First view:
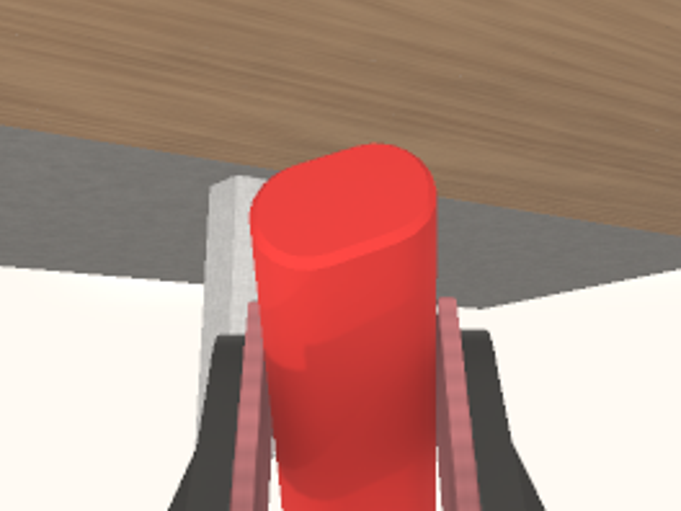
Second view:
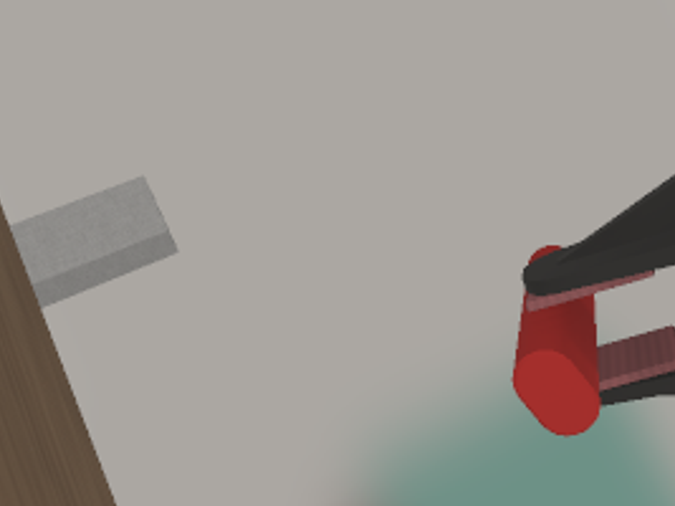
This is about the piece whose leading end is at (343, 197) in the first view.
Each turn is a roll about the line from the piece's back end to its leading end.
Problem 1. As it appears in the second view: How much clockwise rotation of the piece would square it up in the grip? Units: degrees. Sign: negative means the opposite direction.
19
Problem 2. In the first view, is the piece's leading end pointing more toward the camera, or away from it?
toward
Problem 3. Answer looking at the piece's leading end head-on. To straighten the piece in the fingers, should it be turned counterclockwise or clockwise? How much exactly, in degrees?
clockwise, 19°
